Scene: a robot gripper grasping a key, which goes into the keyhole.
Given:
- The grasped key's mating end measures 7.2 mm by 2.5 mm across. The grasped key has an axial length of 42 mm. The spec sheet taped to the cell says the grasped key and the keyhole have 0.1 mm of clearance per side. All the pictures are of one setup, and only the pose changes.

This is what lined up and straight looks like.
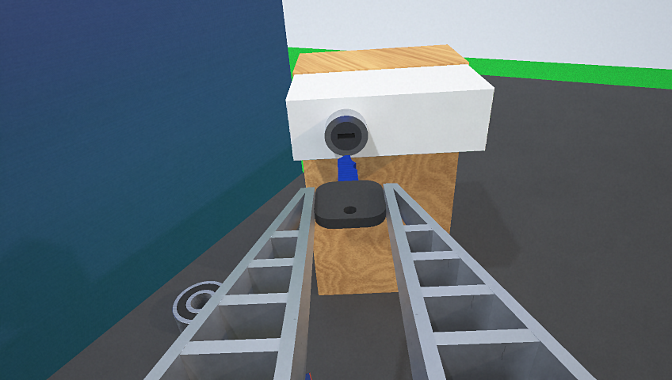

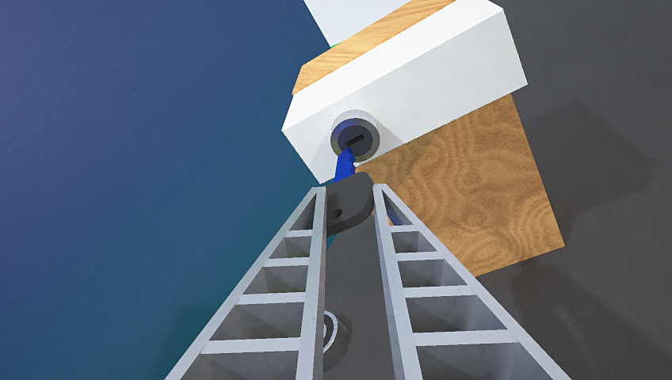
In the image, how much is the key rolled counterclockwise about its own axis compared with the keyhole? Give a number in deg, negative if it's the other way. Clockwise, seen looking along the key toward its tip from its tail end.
2

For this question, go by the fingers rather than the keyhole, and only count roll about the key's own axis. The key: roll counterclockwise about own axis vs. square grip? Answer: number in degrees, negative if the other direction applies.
30

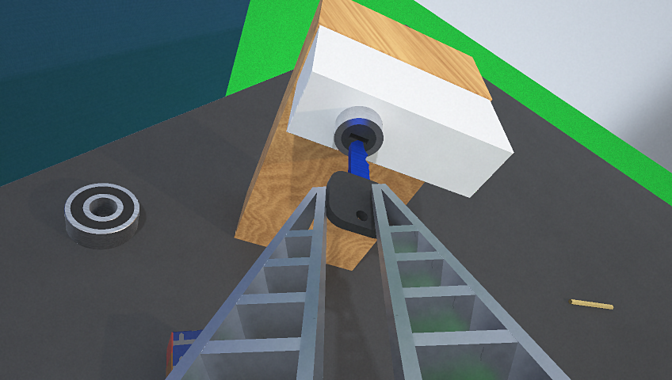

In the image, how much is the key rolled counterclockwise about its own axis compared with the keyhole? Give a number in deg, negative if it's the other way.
0

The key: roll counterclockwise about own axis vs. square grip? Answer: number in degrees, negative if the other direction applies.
-27

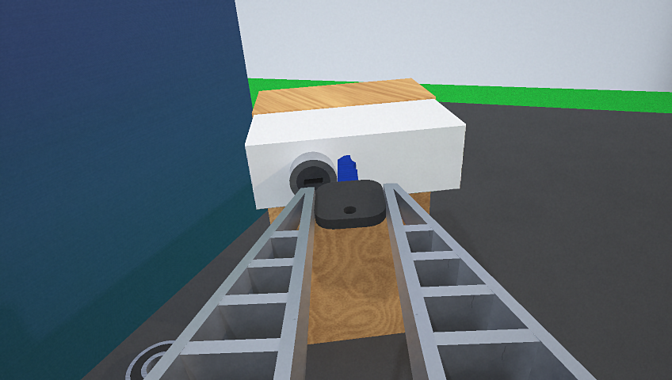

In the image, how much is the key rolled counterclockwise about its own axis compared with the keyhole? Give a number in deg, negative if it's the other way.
2

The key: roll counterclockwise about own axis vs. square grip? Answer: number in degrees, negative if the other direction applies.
2

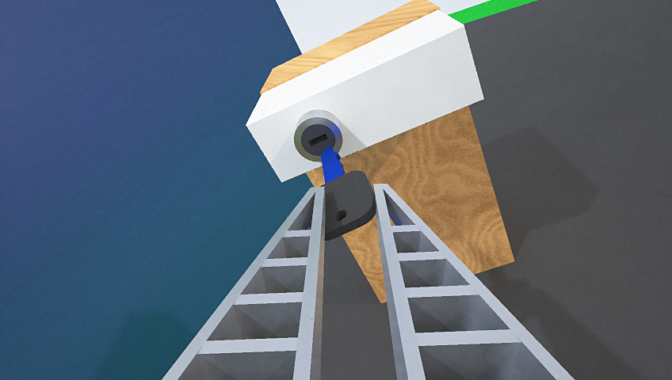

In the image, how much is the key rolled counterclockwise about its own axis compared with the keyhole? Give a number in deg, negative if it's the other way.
4

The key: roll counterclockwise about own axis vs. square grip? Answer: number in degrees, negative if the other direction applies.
25

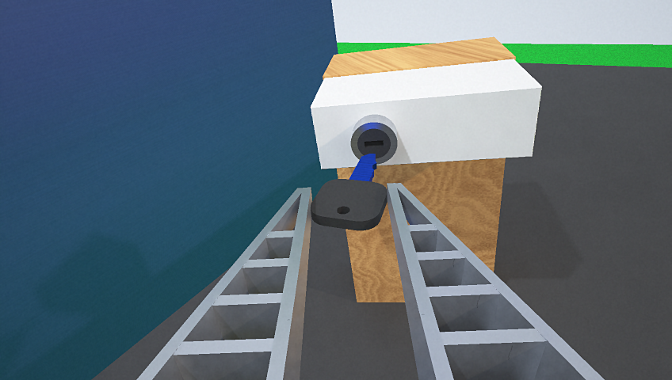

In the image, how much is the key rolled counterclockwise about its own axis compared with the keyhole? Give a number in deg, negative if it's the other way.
-4

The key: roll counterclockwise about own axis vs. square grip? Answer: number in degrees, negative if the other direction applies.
1

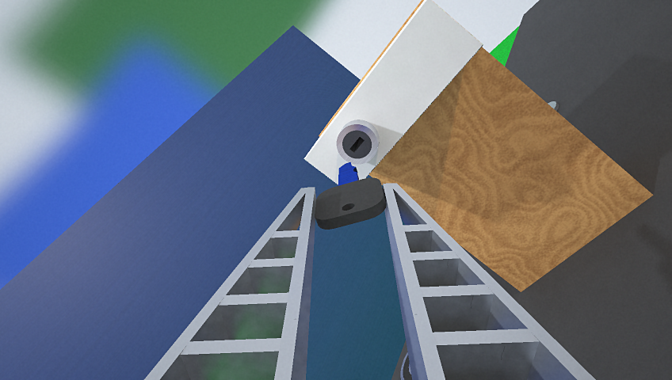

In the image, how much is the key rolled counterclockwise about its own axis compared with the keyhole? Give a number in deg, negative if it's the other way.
-36

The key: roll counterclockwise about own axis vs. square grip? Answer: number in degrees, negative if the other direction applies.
14

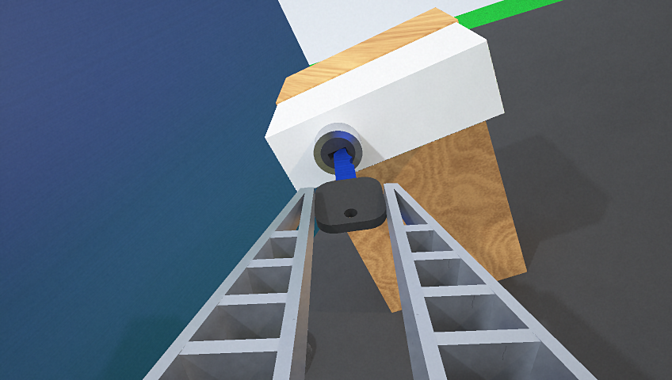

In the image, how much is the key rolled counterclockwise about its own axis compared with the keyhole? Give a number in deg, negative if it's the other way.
-17

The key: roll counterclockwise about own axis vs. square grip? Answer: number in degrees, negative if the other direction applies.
4
